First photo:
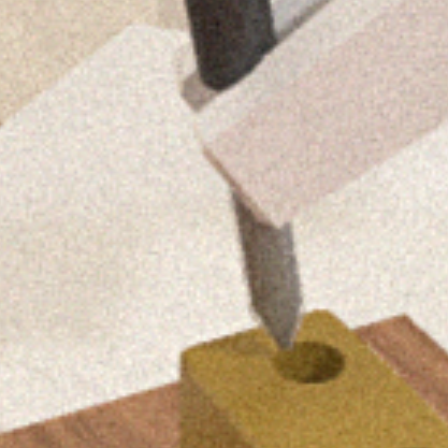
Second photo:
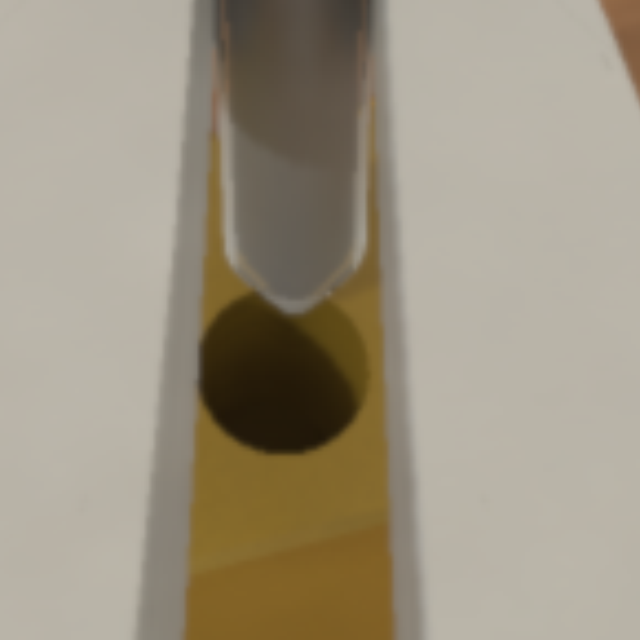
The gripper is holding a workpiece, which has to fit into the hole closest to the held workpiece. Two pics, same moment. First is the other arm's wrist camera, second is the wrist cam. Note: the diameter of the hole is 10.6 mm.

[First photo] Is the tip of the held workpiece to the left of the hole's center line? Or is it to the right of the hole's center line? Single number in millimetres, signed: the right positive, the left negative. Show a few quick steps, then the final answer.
Tip at (284, 347), hole at (309, 362)
Gap along the axis ≈ 2.7 mm
Pushed straight in, it lands at (283, 362)
Its miss has a component of 25.3 px to the left
Scale that way ≈ 6.98 px/mm
Offset = 25.3 / 6.98 = 3.6 mm
Answer: -3.6
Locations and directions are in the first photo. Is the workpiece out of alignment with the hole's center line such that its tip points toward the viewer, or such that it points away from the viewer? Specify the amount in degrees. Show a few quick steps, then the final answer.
If it were straight, the workpiece would be seen about 56° from end-on
It's seen about 50° from end-on
Its tail end leans 56 - 50 = 6° toward the viewer, so its tip points away from the viewer
Answer: away, 6°
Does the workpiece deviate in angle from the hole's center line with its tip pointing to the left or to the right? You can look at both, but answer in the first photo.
right
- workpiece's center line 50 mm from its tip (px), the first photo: (230, 19)
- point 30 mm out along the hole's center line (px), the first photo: (322, 169)
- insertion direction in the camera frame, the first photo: [0.01, 0.71, 0.70]
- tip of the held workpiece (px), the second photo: (295, 299)
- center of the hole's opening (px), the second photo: (282, 369)
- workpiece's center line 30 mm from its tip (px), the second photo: (293, 16)
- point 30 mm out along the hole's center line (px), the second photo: (317, 200)
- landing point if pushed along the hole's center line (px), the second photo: (292, 312)
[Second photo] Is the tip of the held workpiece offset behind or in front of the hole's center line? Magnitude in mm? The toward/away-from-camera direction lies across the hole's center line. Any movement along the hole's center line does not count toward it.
behind, 3.6 mm
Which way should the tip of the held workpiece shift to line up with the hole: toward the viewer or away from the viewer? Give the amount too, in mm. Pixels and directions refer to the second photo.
toward, 3.6 mm
